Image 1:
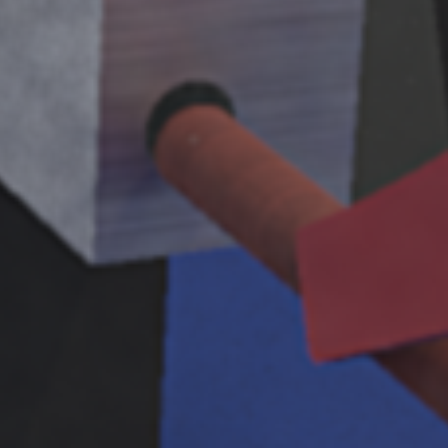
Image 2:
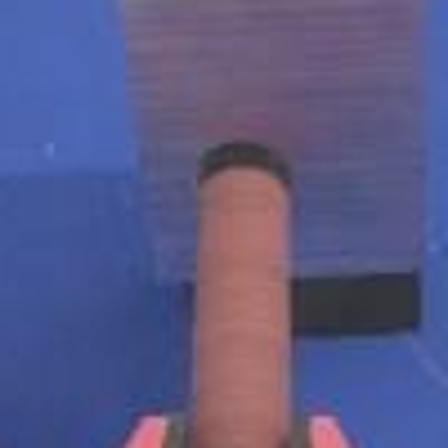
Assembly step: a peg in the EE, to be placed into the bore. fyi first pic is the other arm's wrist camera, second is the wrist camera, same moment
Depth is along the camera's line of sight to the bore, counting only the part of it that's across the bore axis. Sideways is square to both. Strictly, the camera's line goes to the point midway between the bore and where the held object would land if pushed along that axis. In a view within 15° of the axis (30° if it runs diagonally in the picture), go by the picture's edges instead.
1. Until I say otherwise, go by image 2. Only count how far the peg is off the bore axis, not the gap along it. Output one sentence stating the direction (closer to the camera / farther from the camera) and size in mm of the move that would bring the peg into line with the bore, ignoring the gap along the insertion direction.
Move it 2.0 mm closer to the camera.
